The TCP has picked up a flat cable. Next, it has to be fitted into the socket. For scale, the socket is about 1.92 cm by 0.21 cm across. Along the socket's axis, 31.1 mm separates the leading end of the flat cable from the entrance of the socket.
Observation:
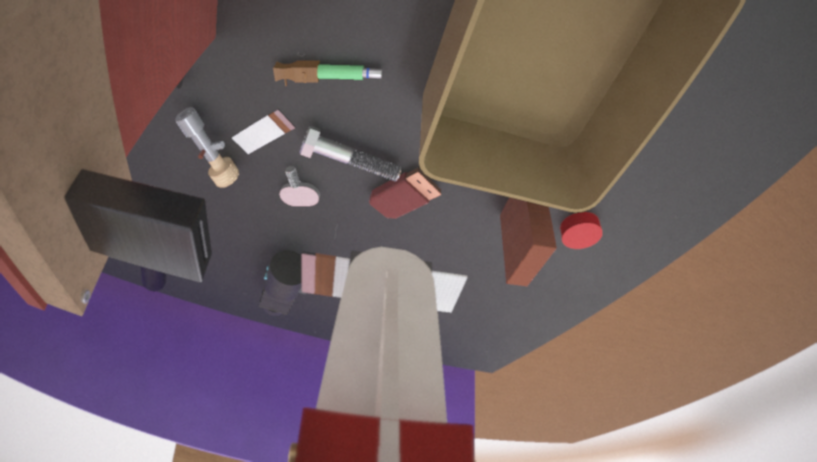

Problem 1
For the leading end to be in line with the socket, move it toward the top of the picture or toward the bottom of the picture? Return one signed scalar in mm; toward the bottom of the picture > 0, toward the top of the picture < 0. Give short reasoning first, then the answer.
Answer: Leading end at (302, 272), socket at (202, 243)
Gap along the axis ≈ 31.1 mm
Pushed straight in, it lands at (205, 249)
Its miss has a component of 5.2 px toward the bottom of the picture
Scale that way ≈ 3.33 px/mm
Offset = 5.2 / 3.33 = 1.6 mm
Answer: -1.6
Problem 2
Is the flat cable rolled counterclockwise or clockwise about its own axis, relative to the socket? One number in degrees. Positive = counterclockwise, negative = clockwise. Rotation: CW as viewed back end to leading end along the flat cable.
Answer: -8
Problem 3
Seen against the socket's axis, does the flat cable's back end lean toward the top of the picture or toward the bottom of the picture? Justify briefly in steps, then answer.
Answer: Leading end at (302, 272)
30 mm back along its center line: (399, 287)
If it were straight, that would be at (396, 292)
The difference has a component of 6.2 px toward the top of the picture
At about 3.23 px/mm, that's 6.2 / 3.23 = 1.9 mm
Its back end leans asin(1.9 / 30) = 4° that way, so its leading end points toward the bottom of the picture
Answer: up
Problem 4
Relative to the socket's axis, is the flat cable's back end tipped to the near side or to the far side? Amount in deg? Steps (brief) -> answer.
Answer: Leading end at (302, 272)
30 mm back along its center line: (399, 287)
If it were straight, that would be at (396, 292)
The difference has a component of 2.1 px to the near side
At about 0.68 px/mm, that's 2.1 / 0.68 = 3.1 mm
Its back end leans asin(3.1 / 30) = 6° that way, so its leading end points to the far side
Answer: near side, 6 deg
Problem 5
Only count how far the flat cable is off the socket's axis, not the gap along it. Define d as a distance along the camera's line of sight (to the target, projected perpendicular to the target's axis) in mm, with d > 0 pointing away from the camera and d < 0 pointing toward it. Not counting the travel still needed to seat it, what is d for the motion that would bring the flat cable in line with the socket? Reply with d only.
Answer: -4.7
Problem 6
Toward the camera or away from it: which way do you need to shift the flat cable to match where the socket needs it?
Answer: Toward
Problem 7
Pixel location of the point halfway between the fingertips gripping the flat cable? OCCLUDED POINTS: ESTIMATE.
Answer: (386, 278)
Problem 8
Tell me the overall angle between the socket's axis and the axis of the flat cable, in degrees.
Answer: 7 deg
